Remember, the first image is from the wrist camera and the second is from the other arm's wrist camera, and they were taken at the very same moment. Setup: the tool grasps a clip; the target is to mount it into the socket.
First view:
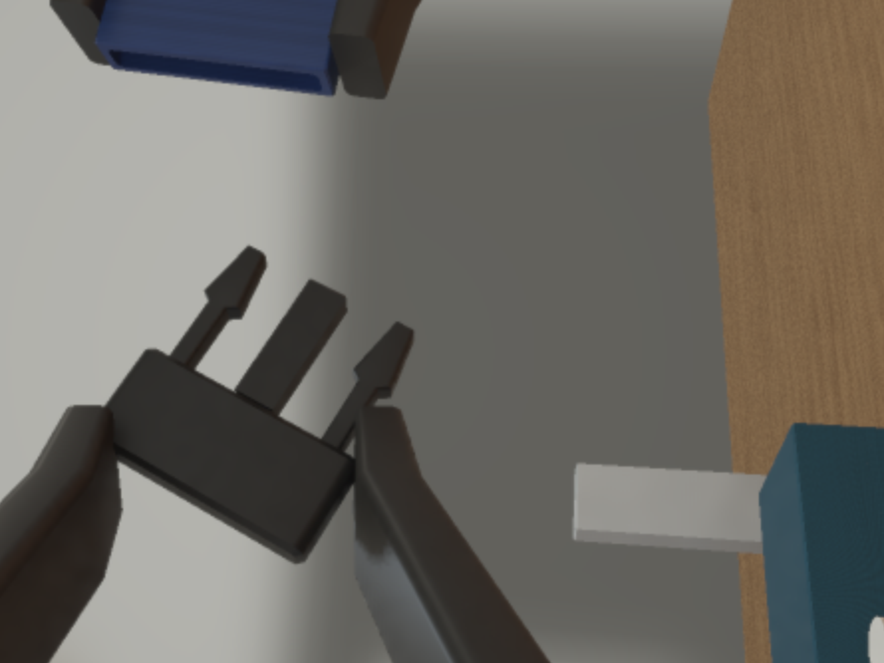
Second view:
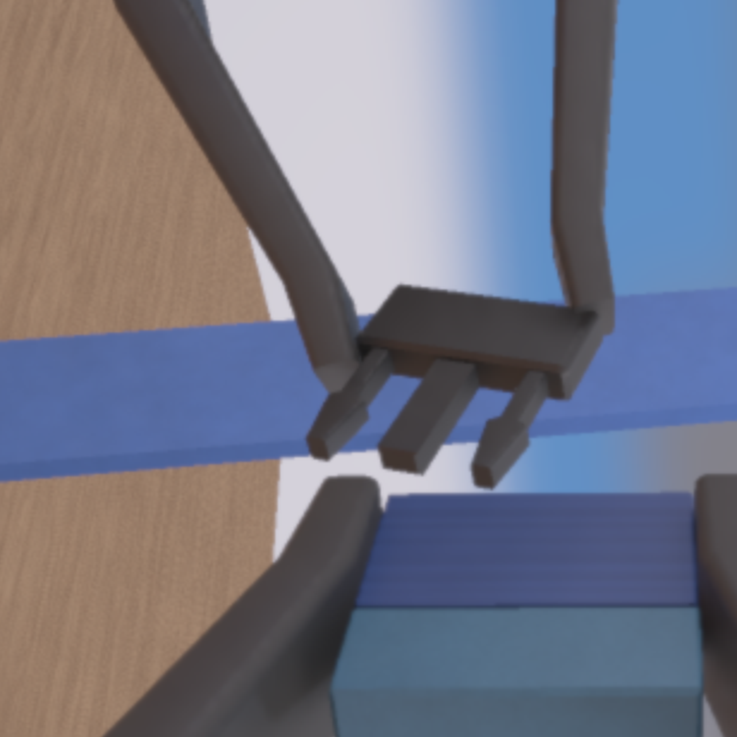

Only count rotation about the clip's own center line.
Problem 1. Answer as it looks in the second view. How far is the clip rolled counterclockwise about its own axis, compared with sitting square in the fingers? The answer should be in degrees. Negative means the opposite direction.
-4
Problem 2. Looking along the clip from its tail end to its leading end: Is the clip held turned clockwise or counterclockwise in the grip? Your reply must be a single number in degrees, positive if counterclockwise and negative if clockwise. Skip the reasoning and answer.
+4
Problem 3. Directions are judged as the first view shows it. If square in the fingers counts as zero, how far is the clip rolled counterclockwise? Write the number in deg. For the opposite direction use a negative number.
+4
